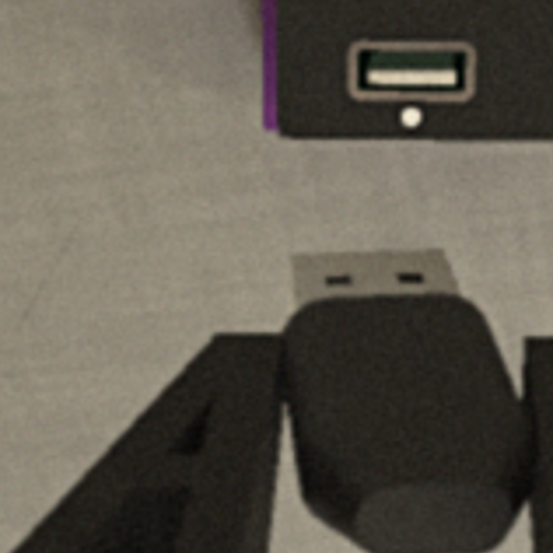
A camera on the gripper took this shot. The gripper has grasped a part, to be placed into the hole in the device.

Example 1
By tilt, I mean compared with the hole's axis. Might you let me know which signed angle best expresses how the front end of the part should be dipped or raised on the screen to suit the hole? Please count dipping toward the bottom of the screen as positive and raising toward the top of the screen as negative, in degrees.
+5°

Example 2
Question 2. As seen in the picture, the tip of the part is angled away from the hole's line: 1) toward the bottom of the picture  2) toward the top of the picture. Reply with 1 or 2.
2

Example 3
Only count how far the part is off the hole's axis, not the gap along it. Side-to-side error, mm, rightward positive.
-3 mm

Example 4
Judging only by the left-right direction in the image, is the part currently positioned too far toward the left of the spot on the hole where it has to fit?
Yes

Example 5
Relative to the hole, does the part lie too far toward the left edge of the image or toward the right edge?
It lies too far toward the left edge.

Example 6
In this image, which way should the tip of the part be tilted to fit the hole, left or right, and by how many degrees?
Right, 8 degrees

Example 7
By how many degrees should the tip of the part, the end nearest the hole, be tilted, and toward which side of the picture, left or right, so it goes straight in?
8° to the right

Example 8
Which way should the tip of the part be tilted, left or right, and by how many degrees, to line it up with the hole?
Right, 8 degrees

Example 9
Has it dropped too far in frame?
Yes

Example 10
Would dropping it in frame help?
No

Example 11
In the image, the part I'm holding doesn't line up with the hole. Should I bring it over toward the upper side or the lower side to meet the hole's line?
upper
